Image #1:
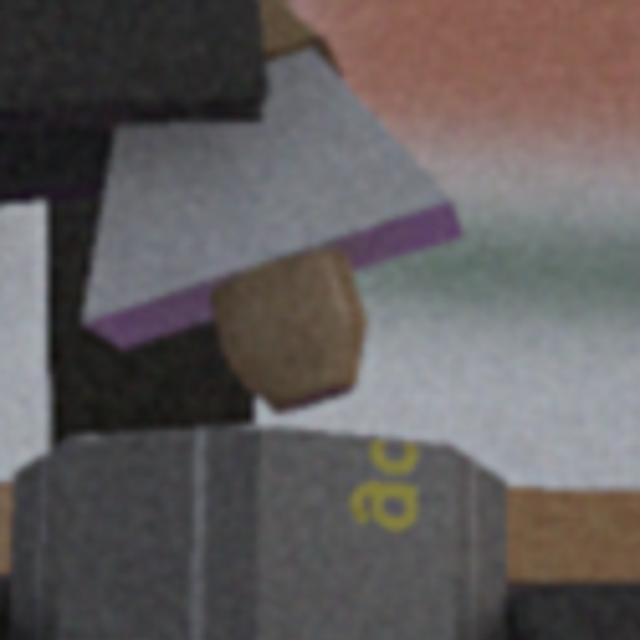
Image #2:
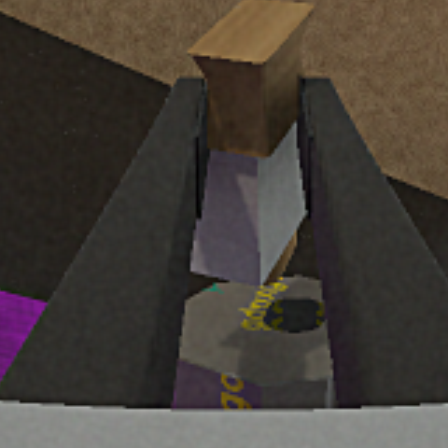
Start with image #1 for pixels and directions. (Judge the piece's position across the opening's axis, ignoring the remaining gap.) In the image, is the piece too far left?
No

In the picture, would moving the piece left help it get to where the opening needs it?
Yes

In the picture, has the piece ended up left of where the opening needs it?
No

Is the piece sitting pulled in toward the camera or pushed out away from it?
Pushed out away from the camera, 6.4 mm.

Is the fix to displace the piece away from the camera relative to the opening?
No

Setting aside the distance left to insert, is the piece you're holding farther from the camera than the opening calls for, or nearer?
Farther

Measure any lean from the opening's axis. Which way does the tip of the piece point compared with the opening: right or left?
Right
